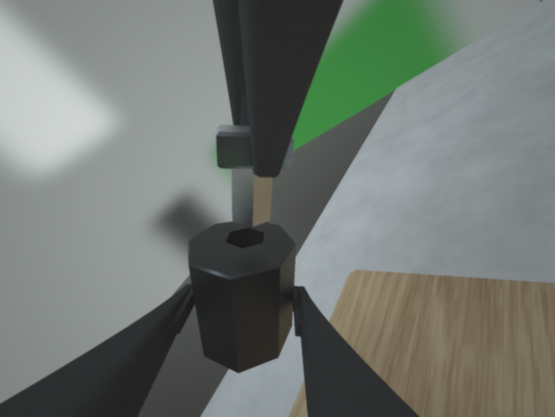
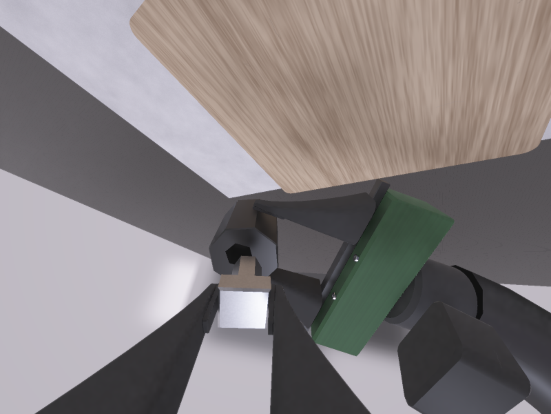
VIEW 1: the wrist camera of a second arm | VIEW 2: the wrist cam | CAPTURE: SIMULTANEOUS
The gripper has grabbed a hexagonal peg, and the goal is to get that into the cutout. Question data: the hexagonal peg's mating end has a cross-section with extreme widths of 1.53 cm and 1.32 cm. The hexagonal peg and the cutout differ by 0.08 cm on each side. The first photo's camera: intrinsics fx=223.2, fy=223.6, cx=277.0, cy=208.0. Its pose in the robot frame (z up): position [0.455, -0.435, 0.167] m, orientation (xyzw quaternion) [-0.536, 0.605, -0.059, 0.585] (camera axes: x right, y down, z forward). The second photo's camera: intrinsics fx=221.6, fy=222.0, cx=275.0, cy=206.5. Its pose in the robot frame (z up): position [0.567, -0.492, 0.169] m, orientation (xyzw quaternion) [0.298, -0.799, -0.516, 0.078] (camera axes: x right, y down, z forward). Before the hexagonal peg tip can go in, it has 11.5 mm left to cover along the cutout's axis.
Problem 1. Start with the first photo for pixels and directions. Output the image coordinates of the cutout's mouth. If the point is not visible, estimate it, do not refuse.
(245, 237)
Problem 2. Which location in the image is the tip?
(250, 217)
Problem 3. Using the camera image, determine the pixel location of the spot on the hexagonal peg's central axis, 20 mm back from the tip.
(251, 164)
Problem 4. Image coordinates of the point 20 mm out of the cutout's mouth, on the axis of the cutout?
(243, 190)
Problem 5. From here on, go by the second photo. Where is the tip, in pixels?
(247, 266)
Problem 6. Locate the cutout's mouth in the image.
(239, 255)
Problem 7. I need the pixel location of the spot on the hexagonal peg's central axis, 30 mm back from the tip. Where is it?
(243, 308)
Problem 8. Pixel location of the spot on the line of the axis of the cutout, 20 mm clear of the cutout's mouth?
(233, 278)
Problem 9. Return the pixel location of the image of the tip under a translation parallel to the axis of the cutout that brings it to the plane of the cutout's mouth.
(249, 253)
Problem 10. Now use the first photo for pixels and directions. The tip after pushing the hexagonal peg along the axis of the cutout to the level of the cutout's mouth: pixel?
(251, 244)
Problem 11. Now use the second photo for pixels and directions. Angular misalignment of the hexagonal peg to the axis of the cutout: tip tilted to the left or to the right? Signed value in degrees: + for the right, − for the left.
-3
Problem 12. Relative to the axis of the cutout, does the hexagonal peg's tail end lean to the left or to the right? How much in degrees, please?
right, 3°
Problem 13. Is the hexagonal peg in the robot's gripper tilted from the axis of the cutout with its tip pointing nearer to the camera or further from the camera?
further
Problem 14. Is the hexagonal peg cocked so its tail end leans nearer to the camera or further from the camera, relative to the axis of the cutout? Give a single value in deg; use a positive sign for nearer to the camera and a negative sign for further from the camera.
3
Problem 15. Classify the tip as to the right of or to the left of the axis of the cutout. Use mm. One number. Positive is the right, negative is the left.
6.0
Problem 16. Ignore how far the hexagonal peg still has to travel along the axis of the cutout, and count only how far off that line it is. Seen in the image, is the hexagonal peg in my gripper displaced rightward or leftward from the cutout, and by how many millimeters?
Rightward, 6.0 mm
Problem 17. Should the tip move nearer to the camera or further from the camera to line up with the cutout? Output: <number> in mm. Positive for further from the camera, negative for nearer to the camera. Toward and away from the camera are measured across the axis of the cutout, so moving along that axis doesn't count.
2.5
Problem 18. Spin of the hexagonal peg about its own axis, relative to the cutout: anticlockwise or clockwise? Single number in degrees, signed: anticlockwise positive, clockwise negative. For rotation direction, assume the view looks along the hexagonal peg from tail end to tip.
13
